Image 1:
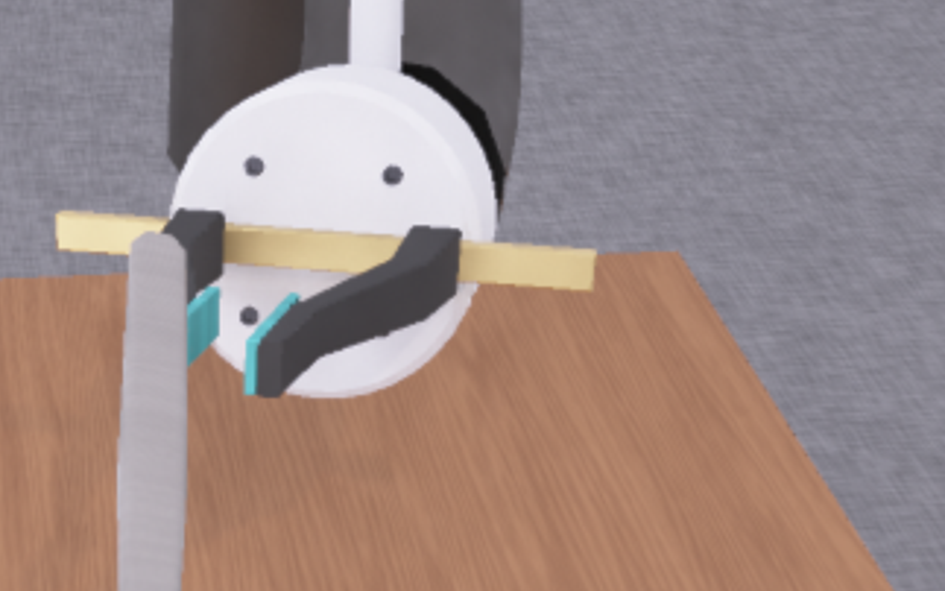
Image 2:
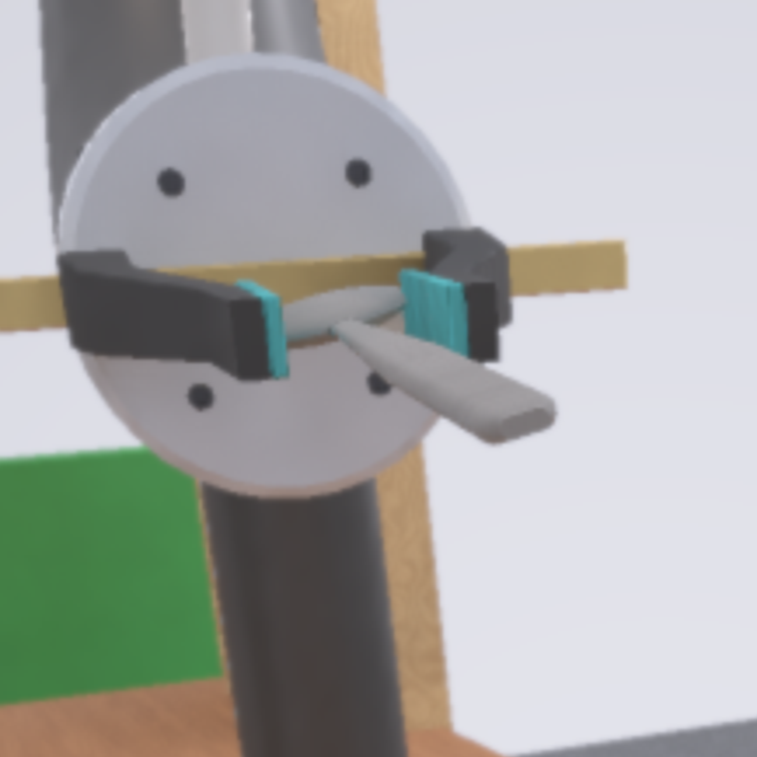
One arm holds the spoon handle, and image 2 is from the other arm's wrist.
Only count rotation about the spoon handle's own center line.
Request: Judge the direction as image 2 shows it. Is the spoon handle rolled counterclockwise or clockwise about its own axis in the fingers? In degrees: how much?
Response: Counterclockwise, 12°
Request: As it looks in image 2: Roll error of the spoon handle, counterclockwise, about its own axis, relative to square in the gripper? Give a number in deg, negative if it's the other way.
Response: 12
